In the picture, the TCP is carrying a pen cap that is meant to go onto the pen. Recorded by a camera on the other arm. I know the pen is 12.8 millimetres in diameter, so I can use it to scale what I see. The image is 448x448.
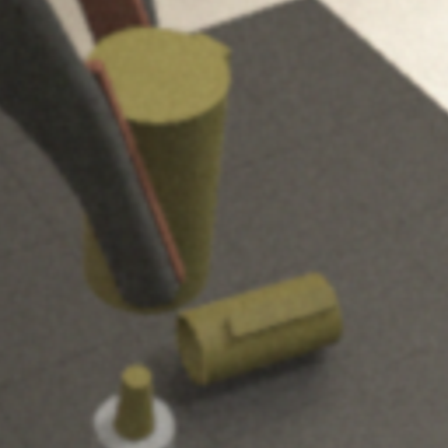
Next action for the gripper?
Shift the pen cap 0.13 cm to the far side. Then guide it straight on.
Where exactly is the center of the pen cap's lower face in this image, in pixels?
(145, 267)
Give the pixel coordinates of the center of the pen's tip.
(136, 376)
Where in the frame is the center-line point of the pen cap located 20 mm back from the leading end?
(151, 153)
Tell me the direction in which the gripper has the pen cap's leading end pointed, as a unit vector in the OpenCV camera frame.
[0.00, 0.69, 0.72]
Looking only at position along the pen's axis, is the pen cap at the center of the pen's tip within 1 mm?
no
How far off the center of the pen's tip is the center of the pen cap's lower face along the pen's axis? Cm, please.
2.36 cm
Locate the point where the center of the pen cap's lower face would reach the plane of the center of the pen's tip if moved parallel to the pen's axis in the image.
(139, 383)
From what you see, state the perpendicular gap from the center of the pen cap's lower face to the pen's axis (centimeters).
0.14
